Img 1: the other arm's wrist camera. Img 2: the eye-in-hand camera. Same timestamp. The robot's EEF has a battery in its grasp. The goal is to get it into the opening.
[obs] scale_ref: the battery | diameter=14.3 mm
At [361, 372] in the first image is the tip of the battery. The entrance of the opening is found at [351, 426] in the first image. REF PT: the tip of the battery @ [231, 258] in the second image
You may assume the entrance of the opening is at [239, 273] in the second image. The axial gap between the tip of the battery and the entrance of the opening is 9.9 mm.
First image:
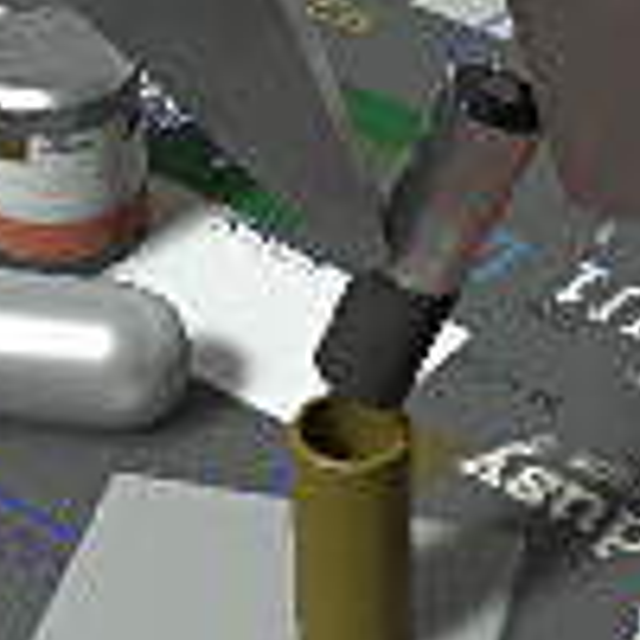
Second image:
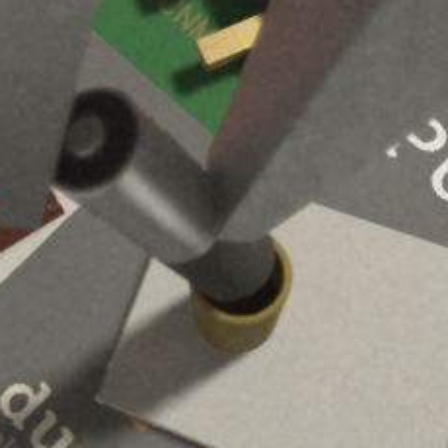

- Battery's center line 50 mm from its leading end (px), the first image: [499, 96]
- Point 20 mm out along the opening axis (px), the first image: [349, 313]
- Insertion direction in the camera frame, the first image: [-0.02, 0.82, 0.58]
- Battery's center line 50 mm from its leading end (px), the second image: [88, 139]
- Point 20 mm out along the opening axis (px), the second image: [242, 247]
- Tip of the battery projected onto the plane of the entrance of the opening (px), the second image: [231, 270]
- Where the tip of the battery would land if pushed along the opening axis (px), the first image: [362, 427]

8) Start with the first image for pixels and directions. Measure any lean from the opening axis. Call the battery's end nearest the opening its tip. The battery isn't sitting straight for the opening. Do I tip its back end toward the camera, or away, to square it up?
Away

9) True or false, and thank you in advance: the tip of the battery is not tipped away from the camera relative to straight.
False

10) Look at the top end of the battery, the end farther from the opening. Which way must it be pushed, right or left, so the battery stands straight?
Left

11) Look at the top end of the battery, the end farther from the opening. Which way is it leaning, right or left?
Right

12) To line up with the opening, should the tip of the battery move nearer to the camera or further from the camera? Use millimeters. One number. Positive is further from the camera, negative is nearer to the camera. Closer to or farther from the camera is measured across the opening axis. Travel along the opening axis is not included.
0.4
